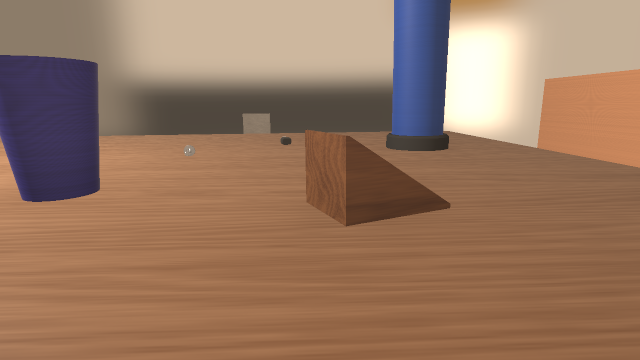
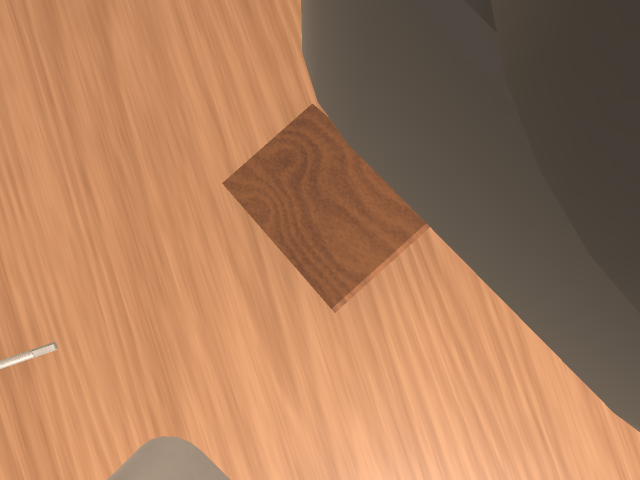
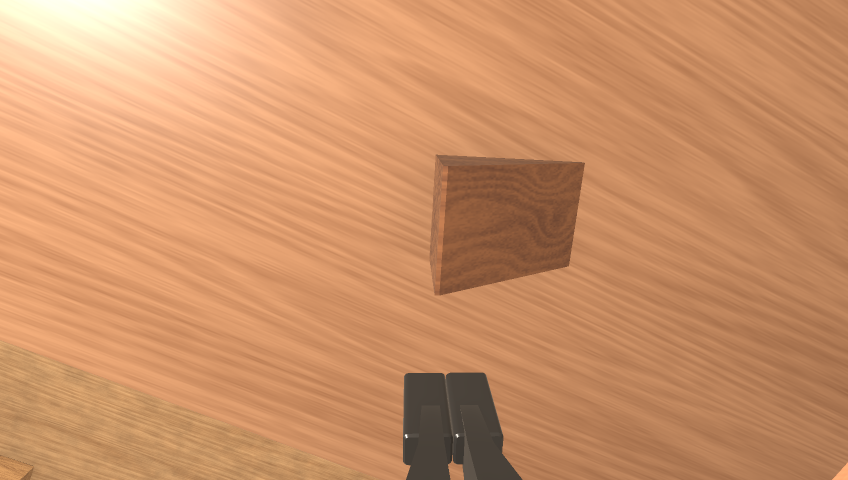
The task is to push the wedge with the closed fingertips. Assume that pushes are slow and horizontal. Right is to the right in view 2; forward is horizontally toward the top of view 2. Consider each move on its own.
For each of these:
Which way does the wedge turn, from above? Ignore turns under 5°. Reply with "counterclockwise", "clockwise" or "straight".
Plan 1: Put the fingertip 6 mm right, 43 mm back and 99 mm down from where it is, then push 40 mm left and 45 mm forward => straight
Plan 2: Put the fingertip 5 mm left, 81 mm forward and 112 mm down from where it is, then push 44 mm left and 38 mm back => counterclockwise
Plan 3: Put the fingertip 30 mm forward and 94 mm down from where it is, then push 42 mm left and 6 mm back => counterclockwise
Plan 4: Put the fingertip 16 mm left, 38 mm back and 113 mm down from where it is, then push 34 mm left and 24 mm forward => clockwise
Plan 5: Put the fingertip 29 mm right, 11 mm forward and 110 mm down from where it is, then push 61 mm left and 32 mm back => clockwise
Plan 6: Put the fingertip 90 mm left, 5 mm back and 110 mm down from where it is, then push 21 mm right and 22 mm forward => clockwise
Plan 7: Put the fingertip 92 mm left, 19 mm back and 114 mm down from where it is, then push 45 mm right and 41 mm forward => clockwise
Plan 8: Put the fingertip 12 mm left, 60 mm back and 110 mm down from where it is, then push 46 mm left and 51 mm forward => clockwise
